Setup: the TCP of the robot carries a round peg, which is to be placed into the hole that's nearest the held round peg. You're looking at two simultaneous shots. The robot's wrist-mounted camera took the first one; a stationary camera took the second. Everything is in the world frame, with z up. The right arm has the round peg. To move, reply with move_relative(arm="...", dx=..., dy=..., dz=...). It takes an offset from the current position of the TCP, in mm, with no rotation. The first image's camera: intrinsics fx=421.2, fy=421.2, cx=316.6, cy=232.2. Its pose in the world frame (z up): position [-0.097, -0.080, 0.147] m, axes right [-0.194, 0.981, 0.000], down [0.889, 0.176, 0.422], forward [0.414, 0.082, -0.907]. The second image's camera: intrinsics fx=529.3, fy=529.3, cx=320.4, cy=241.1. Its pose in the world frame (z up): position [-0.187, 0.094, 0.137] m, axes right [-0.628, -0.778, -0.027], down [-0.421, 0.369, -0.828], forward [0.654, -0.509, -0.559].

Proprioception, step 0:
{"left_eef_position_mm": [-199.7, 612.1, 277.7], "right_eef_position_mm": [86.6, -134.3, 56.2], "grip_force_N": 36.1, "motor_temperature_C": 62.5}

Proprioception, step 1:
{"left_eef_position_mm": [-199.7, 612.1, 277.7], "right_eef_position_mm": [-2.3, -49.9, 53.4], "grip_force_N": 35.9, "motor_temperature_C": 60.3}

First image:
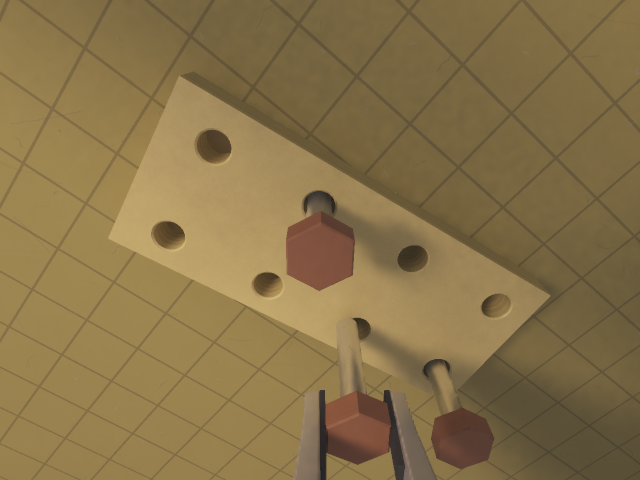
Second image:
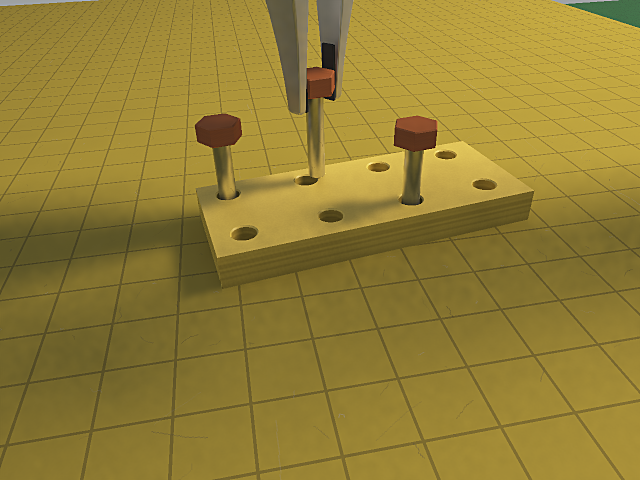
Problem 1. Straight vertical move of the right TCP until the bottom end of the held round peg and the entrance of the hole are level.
move_relative(arm="right", dx=0.0, dy=0.0, dz=-1.7)
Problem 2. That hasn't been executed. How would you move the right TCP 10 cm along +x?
move_relative(arm="right", dx=100.0, dy=0.0, dz=0.0)
